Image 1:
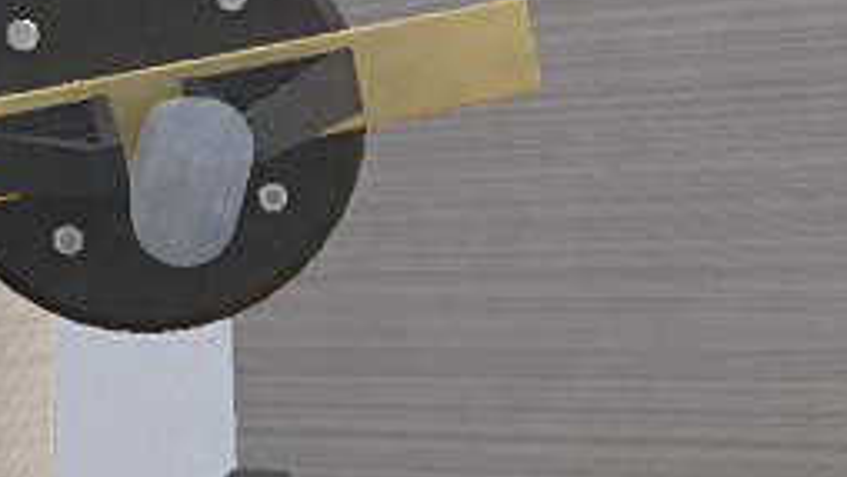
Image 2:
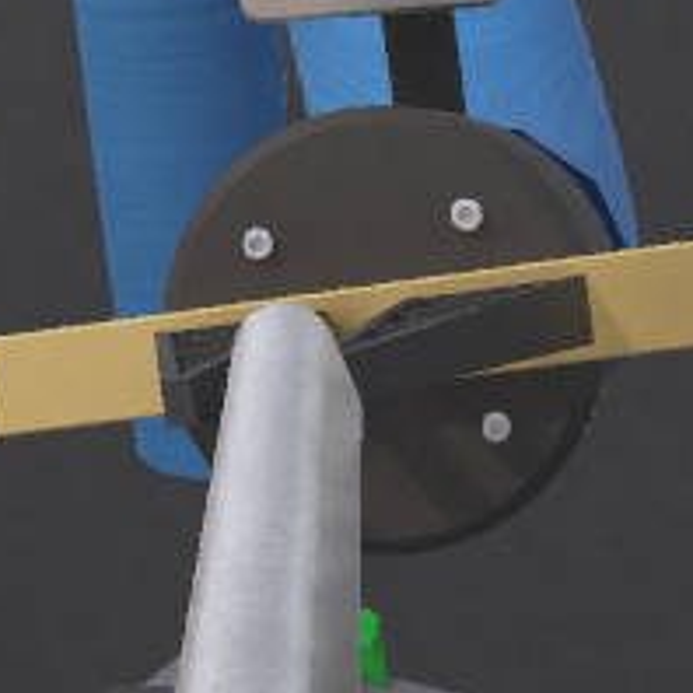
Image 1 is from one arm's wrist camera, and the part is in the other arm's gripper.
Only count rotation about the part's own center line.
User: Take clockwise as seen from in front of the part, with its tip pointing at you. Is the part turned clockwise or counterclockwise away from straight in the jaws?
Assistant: Clockwise
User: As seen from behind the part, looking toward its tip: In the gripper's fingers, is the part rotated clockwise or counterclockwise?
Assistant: Counterclockwise
